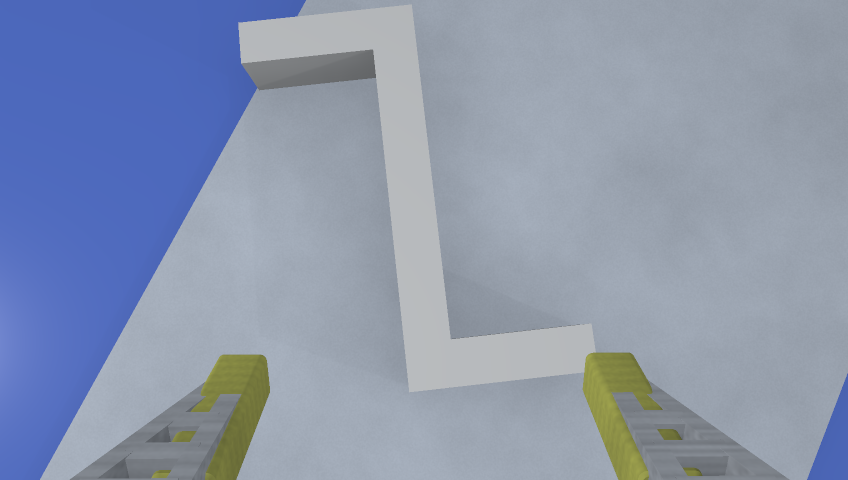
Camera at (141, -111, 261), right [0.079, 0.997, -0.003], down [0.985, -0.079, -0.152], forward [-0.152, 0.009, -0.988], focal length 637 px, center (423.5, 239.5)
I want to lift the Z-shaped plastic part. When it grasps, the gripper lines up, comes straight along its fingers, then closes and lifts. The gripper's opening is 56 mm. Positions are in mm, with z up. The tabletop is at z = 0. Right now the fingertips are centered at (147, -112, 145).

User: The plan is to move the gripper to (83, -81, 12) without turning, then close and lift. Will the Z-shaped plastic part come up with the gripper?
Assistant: No

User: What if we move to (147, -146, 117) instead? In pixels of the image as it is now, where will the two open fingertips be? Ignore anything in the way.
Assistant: (141, 379) and (395, 377)

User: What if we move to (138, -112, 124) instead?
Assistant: (290, 325) and (554, 324)

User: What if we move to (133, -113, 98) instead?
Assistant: (303, 306) and (524, 305)

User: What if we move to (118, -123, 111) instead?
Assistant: (248, 246) and (484, 245)

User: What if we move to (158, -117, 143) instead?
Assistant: (244, 433) and (557, 432)

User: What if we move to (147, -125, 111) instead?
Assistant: (245, 370) and (487, 369)

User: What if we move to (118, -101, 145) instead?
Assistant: (317, 208) and (619, 206)
